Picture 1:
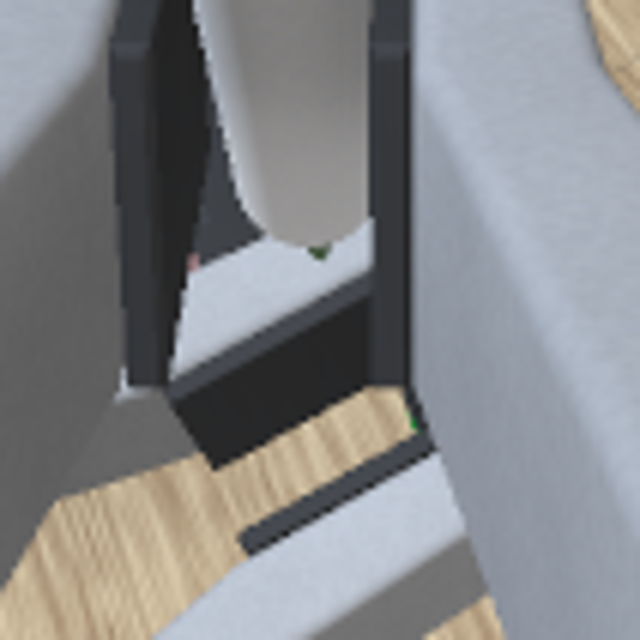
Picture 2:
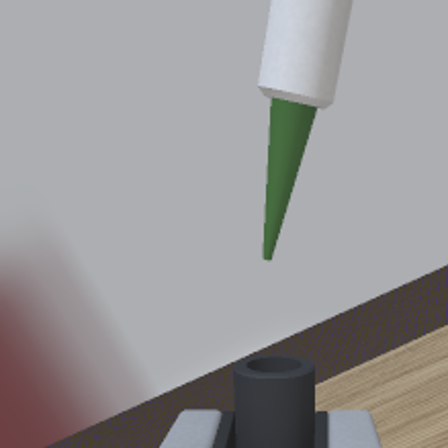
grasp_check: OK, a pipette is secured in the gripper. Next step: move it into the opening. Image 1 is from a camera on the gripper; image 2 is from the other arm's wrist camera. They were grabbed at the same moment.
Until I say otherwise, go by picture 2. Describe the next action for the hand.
Tilt the pipette's tail end 12 degrees to the left, pivoting on its leading end. Shift the pipette 9.9 mm further from the camera. Then push it straight in.
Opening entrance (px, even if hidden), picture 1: (451, 288)
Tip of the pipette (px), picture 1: (320, 253)
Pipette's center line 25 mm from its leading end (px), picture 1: (308, 166)
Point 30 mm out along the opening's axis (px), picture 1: (413, 134)
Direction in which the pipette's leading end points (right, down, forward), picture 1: [0.01, 0.34, 0.94]
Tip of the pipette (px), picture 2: (266, 259)
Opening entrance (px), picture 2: (274, 364)
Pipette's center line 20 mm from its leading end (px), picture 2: (292, 115)
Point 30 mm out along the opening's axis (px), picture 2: (269, 175)
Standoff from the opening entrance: 18.9 mm
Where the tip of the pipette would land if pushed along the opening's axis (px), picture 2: (270, 382)
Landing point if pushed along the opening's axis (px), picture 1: (350, 341)

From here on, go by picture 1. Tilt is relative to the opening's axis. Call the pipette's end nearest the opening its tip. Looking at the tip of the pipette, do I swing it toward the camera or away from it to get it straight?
Toward

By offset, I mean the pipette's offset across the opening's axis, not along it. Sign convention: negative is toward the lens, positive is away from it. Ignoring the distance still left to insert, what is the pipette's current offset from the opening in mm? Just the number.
-2.1

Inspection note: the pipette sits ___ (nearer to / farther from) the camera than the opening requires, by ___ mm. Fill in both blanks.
Nearer to, 2.1 mm
